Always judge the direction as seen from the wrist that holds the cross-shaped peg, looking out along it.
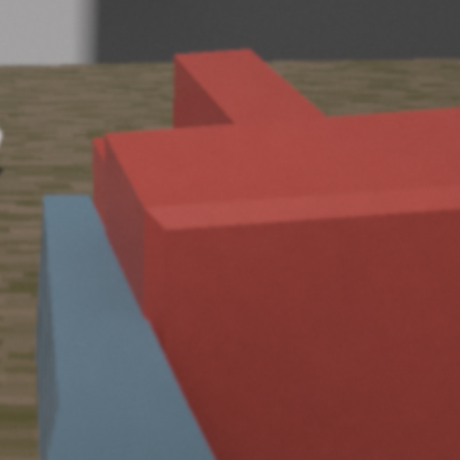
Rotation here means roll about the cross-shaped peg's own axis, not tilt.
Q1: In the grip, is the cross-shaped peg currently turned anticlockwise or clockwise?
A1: Anticlockwise
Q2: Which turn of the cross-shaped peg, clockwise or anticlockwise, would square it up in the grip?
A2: Clockwise
